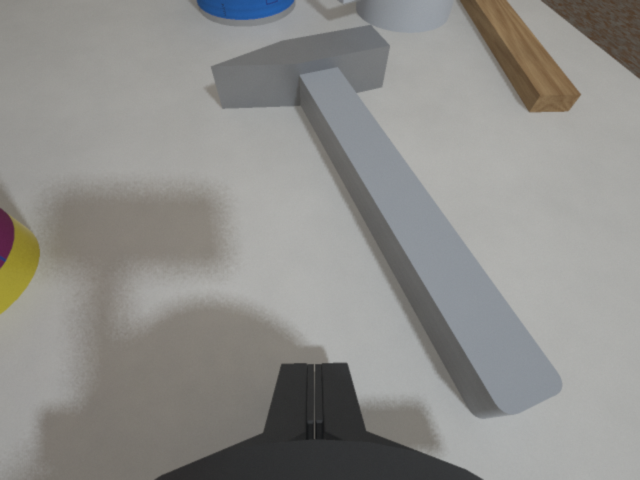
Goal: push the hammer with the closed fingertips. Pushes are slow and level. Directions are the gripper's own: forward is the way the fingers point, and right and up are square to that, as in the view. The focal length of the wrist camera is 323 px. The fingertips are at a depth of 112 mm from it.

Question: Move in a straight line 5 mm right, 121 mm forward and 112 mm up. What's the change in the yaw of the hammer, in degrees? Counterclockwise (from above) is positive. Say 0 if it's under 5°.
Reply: 28

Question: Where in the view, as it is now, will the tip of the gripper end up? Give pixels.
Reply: [320, 93]

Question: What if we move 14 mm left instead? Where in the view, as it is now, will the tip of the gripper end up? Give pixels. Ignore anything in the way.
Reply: [274, 381]

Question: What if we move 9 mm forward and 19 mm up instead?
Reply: [314, 318]

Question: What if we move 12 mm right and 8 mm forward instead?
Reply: [346, 366]

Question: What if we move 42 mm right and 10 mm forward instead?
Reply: [425, 361]
